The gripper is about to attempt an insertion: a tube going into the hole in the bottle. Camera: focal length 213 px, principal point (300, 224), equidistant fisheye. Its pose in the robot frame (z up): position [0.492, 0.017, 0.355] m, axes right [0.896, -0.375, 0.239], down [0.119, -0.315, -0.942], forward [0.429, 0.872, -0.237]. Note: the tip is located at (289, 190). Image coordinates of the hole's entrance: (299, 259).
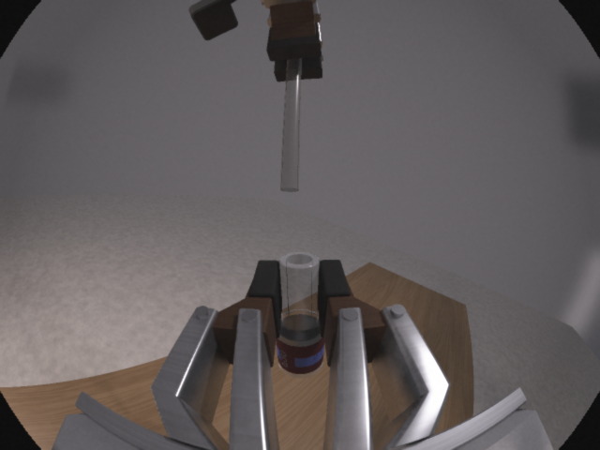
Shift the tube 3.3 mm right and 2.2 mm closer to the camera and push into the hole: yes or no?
No. Tilt the tube's back end 17° closer to the camera, pivoting on its tip. Then make that move, and push it straight in.
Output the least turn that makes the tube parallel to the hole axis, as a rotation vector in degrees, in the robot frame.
[15, -8, 4]
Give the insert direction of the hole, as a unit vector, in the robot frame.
[0.23, -0.10, -0.97]
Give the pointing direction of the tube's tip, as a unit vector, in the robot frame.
[0.08, -0.36, -0.93]
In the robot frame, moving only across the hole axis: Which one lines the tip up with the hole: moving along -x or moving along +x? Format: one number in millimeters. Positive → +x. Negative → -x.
+2.2
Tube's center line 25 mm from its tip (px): (291, 131)
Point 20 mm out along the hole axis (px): (298, 209)
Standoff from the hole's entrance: 27.4 mm
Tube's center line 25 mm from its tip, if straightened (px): (288, 125)
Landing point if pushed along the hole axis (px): (291, 257)
